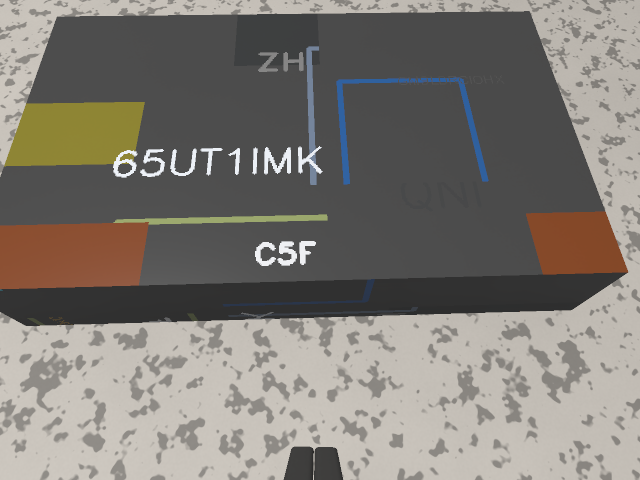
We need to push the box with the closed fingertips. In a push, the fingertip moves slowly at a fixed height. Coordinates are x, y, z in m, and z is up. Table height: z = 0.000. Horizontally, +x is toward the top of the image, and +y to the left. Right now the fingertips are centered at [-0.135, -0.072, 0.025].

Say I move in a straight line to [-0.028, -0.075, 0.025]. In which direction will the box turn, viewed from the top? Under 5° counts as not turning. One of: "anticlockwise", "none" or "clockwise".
anticlockwise
